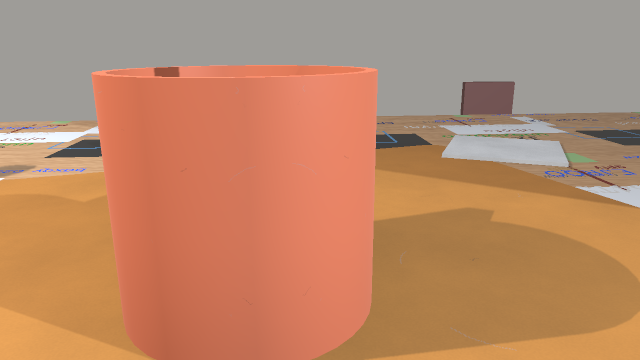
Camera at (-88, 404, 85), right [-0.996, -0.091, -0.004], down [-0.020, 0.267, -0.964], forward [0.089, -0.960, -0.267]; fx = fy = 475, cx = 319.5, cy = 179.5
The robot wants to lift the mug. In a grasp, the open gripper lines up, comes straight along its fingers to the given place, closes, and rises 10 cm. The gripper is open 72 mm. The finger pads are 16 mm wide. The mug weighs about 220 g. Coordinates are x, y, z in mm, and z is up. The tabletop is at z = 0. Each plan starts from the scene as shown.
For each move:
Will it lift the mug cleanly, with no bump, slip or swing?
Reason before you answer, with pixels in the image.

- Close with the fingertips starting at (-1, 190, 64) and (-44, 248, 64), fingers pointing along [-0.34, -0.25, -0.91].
Open fingertips: (175, 96) and (234, 114)
Their height above the table: 64 mm
Way in: clear.
The fingers overlap it by 20 mm from their tips.
Width at the pads: 5 mm
Once gripped, the pads press on it about 5° from head-on.
Weight: about 220 g
Center of mass: (257, 204)
The pads can hold that.
Answer: Yes.

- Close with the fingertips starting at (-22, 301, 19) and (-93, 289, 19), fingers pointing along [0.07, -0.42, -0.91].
Open fingertips: (106, 315) and (380, 302)
Their height above the table: 19 mm
Way in: clear.
The fingers overlap it by 19 mm from their tips.
They meet a corner or a slope.
That's too steep for friction to hold.
Answer: No.

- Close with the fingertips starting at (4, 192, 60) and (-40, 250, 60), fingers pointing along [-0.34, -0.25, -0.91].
Open fingertips: (164, 105) and (219, 126)
Their height above the table: 60 mm
Way in: clear.
The fingers overlap it by 23 mm from their tips.
Width at the pads: 6 mm
Once gripped, the pads press on it about 10° from head-on.
Weight: about 220 g
Center of mass: (257, 204)
The pads can hold that.
Answer: Yes.

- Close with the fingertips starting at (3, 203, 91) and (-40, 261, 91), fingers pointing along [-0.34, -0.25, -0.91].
Open fingertips: (148, 35) and (204, 29)
Their height above the table: 91 mm
Way in: clear.
Between the pads: nothing. They close 9 mm short of it.
Answer: No.

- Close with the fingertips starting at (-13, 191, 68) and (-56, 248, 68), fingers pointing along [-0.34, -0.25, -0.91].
Open fingertips: (199, 87) and (267, 101)
Their height above the table: 68 mm
Way in: clear.
The fingers overlap it by 15 mm from their tips.
Width at the pads: 6 mm
Once gripped, the pads press on it about 10° from head-on.
Weight: about 220 g
Center of mass: (257, 204)
The pads can hold that.
Answer: Yes.
